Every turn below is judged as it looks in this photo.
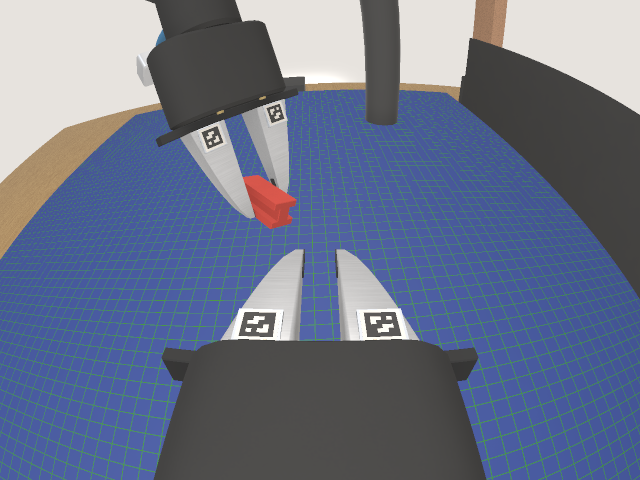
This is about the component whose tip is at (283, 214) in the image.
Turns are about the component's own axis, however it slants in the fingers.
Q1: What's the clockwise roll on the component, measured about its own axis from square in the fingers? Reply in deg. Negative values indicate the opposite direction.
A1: 19
